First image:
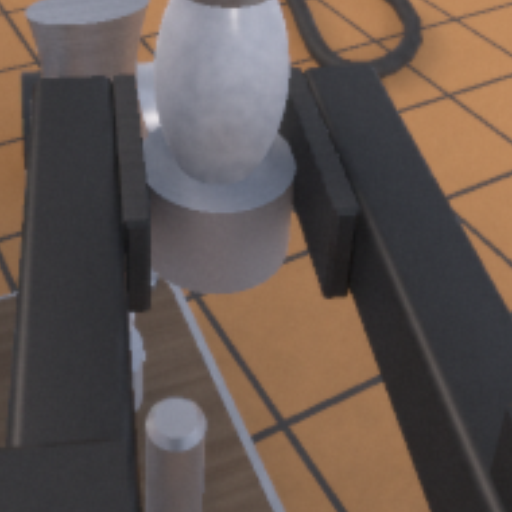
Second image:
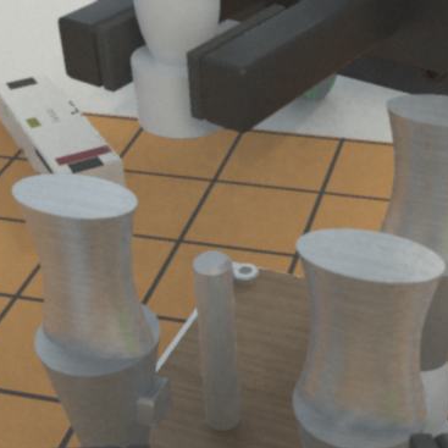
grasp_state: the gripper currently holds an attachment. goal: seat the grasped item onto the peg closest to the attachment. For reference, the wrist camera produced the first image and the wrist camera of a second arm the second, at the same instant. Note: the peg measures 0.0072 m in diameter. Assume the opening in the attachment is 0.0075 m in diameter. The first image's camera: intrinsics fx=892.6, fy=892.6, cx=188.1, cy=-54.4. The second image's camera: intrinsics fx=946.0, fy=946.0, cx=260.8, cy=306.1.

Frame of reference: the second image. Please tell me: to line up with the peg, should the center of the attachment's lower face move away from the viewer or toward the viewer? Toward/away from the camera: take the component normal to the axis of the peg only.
toward
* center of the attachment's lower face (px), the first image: (213, 238)
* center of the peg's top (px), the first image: (176, 417)
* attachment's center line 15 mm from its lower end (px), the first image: (218, 122)
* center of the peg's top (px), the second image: (212, 258)
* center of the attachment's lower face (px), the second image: (186, 116)
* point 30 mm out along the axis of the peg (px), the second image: (201, 108)
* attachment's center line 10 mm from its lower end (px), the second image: (181, 59)
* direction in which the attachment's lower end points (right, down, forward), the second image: [0.03, 0.79, 0.62]
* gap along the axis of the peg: 27.5 mm
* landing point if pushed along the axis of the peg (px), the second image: (197, 253)
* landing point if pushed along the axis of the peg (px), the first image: (204, 415)
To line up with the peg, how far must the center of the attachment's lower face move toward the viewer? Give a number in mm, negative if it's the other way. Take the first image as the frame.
0.5
